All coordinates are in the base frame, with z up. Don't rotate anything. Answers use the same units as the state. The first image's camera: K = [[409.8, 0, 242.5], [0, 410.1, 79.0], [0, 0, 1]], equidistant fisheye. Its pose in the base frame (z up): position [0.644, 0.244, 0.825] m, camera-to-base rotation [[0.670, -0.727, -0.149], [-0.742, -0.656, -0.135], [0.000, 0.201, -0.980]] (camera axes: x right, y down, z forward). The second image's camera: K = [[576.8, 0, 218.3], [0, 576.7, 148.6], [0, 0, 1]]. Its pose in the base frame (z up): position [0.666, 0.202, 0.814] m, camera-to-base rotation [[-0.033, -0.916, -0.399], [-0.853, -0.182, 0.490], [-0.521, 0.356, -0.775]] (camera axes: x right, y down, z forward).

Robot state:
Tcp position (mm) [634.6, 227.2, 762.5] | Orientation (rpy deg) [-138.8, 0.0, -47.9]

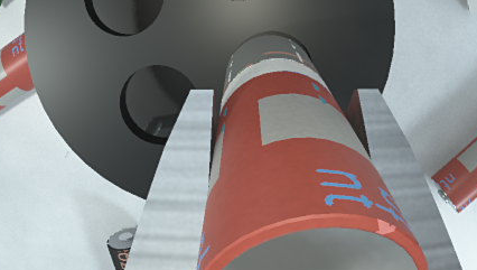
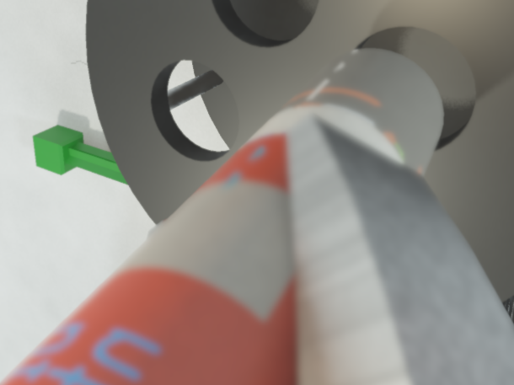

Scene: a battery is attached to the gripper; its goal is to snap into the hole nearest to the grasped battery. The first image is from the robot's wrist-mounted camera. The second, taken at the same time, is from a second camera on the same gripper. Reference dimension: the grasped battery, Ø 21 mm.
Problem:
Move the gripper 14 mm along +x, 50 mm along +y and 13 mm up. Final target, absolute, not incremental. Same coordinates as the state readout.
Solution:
[648.6, 277.2, 775.5]

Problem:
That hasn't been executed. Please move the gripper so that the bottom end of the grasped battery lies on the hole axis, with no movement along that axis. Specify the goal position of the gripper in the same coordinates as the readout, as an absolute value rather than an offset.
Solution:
[634.6, 225.5, 762.5]
